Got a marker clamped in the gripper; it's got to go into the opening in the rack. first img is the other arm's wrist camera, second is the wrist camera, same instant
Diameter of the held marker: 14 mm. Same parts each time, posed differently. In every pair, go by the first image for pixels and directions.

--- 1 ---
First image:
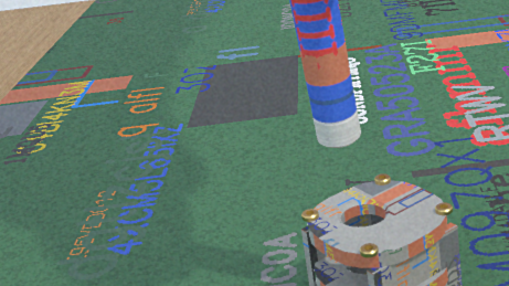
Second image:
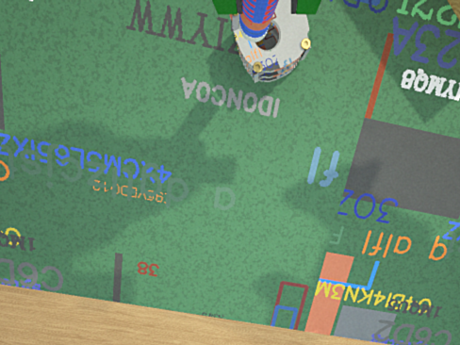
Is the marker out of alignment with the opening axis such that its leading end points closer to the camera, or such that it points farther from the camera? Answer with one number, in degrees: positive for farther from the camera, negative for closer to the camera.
5
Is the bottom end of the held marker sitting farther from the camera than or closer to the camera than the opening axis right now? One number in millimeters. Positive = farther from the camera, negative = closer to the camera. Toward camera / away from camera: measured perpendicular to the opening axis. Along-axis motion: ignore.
6
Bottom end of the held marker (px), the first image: [339, 138]
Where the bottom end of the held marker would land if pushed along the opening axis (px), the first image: [348, 205]

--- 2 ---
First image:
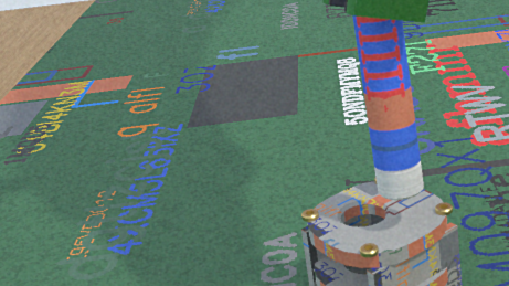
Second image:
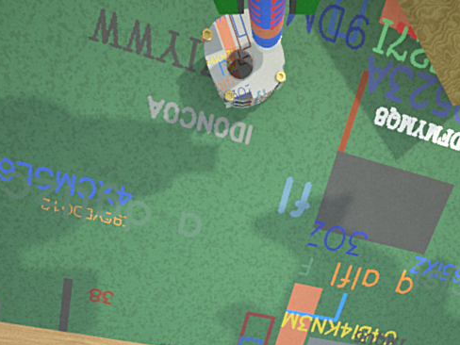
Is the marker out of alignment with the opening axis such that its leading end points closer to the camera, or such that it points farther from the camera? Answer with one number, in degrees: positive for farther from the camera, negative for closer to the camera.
-6
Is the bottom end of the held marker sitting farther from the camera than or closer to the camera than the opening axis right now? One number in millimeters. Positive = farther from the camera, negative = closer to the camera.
-10
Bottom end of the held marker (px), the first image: [401, 191]
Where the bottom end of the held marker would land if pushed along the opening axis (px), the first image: [404, 225]
